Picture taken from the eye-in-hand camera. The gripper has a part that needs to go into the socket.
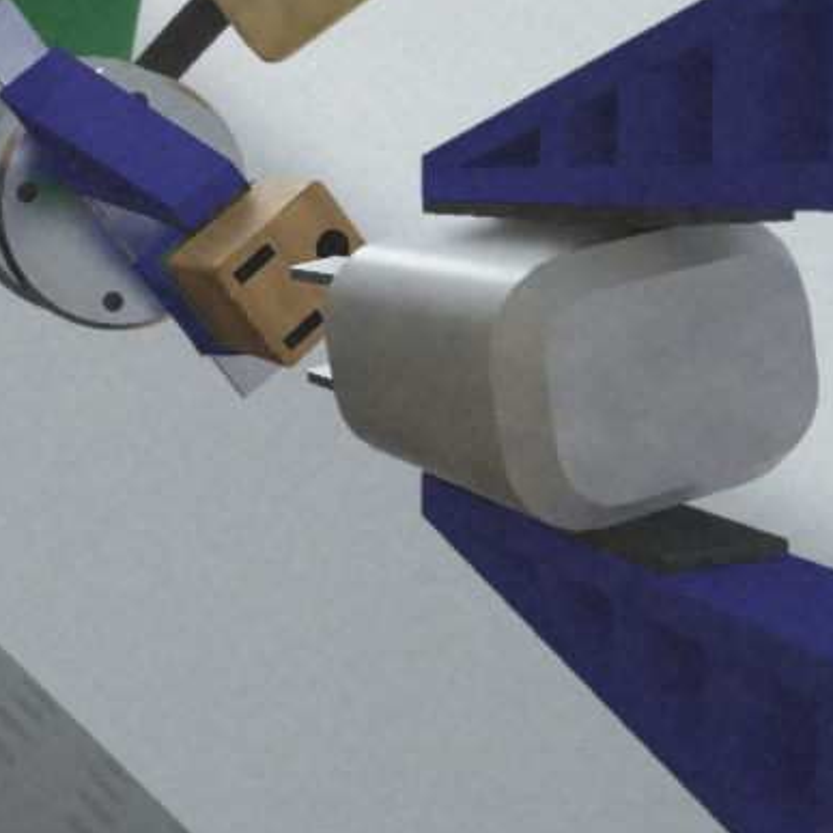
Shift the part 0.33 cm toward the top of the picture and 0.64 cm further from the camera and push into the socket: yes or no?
No. Twist the part 28° anticlockwise, as seen from its tail end. Then make that move, and guide it straight in.
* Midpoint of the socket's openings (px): (304, 274)
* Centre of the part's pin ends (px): (358, 309)
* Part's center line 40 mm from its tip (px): (602, 360)
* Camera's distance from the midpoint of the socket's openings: 16.4 cm
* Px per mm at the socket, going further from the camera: 6.2
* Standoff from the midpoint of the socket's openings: 2.53 cm
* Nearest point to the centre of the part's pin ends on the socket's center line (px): (408, 291)
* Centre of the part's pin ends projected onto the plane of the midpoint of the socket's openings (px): (260, 289)
